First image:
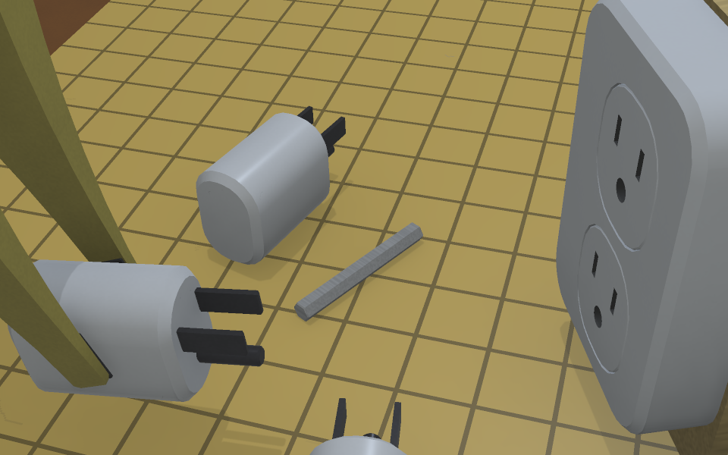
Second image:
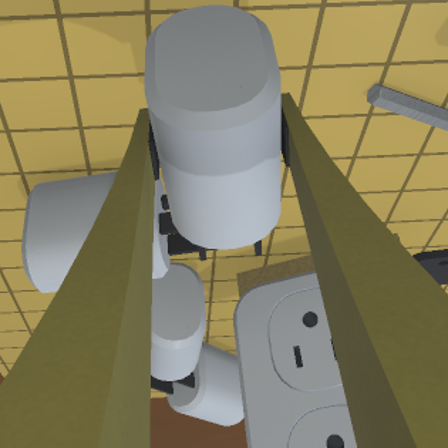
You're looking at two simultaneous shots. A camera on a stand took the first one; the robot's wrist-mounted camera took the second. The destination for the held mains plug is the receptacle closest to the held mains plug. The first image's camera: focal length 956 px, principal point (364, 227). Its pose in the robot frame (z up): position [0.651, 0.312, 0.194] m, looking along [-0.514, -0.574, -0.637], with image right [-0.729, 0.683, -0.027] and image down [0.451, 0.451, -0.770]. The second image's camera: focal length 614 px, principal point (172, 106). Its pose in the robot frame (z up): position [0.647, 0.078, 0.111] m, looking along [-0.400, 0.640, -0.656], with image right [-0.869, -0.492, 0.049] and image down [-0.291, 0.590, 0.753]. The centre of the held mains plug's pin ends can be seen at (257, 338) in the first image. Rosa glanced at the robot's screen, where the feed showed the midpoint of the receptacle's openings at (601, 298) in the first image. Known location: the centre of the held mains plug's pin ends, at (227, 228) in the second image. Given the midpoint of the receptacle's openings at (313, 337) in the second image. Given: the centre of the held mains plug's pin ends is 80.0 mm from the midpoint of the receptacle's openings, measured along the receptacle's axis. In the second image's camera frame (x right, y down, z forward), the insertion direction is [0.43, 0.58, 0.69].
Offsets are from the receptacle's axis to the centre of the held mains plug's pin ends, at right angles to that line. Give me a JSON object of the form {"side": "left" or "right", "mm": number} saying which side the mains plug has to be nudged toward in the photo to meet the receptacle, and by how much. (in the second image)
{"side": "left", "mm": 1.1}
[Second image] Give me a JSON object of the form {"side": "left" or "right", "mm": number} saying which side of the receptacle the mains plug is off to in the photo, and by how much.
{"side": "right", "mm": 1.1}
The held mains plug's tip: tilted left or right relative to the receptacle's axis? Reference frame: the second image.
left
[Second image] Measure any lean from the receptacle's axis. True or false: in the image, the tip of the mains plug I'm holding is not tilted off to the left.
False
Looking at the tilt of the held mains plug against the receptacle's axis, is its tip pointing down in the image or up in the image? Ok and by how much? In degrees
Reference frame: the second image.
down, 5.6 degrees
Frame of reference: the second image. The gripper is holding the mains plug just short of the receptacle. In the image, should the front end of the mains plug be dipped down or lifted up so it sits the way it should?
up
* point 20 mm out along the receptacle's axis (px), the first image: (517, 309)
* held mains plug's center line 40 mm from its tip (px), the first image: (95, 328)
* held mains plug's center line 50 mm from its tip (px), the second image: (211, 73)
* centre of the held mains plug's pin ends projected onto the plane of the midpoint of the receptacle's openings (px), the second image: (316, 334)
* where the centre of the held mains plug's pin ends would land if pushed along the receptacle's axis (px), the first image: (599, 296)
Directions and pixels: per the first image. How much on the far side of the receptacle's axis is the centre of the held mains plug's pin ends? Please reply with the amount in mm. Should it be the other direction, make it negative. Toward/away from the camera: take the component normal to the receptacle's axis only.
1.1
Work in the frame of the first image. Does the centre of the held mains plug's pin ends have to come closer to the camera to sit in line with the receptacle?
yes
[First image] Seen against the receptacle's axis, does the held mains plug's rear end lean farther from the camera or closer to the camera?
farther
